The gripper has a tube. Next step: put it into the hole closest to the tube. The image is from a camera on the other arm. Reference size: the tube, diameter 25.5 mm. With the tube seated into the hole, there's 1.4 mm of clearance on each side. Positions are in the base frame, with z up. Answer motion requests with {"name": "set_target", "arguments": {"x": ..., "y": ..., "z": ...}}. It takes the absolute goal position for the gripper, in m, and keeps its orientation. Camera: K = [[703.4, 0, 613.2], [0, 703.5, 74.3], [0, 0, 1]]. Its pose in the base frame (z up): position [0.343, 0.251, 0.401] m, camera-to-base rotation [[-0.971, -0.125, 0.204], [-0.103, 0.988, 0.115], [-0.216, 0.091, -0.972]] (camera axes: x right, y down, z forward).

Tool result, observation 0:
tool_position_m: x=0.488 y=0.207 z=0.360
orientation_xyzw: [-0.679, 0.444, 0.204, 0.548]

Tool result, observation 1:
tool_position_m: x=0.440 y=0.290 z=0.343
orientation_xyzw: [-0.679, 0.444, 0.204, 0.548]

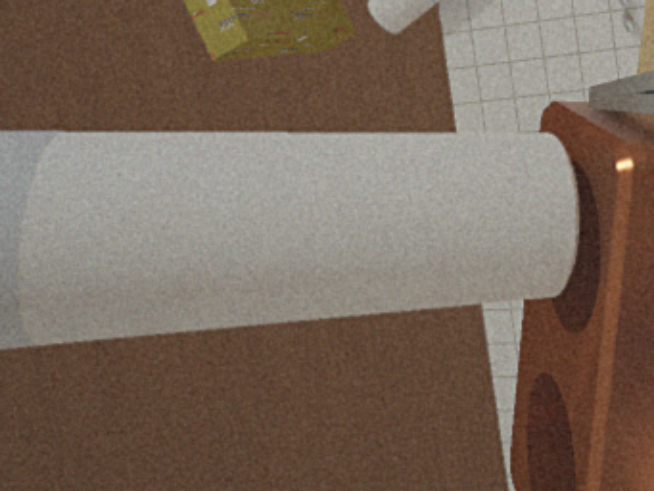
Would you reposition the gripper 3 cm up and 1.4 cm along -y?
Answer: {"name": "set_target", "arguments": {"x": 0.440, "y": 0.276, "z": 0.373}}
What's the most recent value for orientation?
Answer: [-0.679, 0.444, 0.204, 0.548]
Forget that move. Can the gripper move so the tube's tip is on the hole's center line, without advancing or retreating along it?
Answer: {"name": "set_target", "arguments": {"x": 0.441, "y": 0.296, "z": 0.341}}
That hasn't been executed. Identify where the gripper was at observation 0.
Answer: x=0.488 y=0.207 z=0.360
